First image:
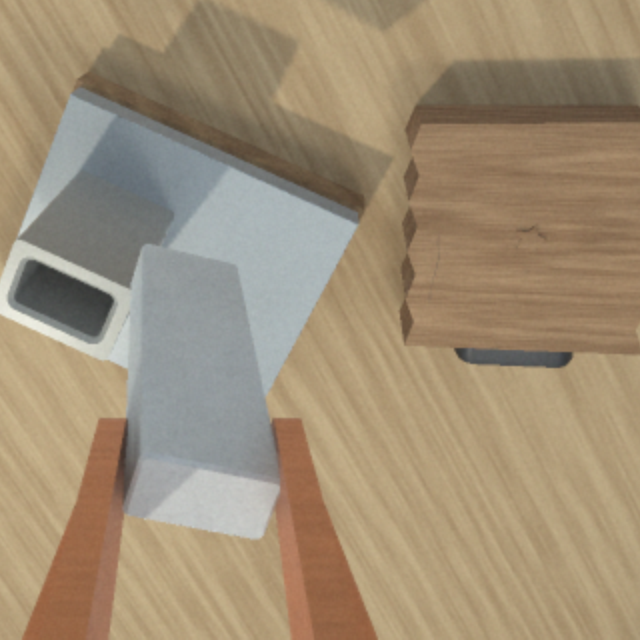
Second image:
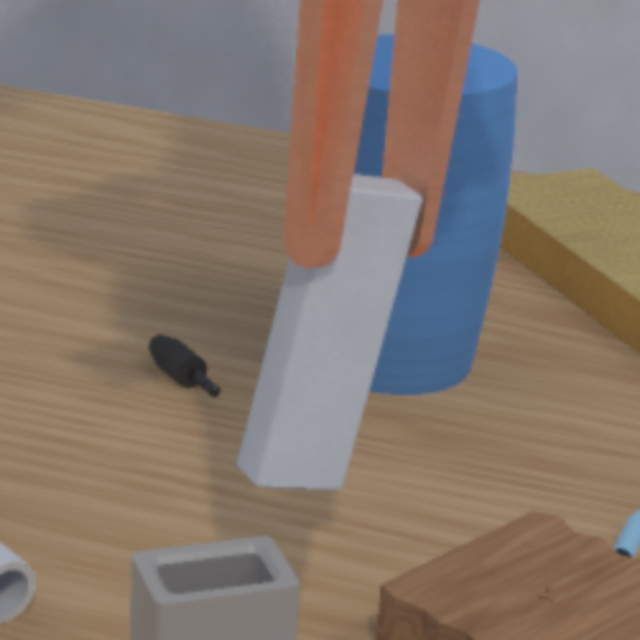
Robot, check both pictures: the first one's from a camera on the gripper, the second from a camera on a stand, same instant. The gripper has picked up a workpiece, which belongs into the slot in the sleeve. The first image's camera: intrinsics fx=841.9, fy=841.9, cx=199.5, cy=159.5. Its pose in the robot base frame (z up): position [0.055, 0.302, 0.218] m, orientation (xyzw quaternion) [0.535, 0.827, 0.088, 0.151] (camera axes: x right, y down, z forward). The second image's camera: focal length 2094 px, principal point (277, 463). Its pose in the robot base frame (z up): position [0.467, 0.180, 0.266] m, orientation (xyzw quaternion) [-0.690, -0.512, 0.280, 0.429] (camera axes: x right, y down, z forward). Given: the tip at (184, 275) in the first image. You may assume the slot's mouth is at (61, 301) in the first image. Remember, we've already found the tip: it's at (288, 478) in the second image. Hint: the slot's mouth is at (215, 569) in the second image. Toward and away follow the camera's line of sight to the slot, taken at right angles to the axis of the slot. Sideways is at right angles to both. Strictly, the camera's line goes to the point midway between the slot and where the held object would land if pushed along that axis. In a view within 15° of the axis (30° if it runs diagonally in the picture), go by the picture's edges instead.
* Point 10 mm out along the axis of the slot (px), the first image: (46, 324)
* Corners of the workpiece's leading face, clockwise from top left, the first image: (145, 244), (235, 265), (221, 306), (133, 285)
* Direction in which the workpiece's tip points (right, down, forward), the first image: [-0.06, -0.35, 0.94]
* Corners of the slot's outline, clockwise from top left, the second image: (153, 560), (257, 546), (277, 577), (171, 591)
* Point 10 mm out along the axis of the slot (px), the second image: (217, 522)
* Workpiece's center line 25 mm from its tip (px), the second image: (320, 360)
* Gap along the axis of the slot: 5.5 mm
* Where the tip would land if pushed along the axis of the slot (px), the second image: (287, 502)
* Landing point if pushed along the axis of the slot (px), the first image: (188, 263)
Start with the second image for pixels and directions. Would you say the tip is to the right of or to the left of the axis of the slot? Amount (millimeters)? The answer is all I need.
Right, 13.0 mm
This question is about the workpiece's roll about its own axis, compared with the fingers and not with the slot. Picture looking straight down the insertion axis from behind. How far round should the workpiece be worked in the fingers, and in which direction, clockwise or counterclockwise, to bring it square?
17° counterclockwise
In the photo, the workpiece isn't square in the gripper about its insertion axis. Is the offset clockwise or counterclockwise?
Clockwise
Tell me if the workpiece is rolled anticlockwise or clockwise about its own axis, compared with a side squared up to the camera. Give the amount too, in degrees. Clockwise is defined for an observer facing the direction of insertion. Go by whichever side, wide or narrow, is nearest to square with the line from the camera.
Anticlockwise, 32 degrees
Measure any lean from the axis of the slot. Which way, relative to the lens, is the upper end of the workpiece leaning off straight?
Away from the lens
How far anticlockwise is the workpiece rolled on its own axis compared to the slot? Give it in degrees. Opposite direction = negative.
6
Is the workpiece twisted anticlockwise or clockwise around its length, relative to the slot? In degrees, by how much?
Anticlockwise, 6 degrees
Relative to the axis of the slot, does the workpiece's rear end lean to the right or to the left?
Right
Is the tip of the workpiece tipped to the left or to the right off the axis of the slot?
Left
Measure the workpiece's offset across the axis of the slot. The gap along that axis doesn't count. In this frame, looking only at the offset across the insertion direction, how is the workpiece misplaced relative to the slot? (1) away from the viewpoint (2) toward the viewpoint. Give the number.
1
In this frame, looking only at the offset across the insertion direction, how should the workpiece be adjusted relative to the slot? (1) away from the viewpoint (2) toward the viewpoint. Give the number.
2
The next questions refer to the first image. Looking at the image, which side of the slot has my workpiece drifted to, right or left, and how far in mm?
Right, 19.5 mm
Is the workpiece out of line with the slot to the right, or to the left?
right
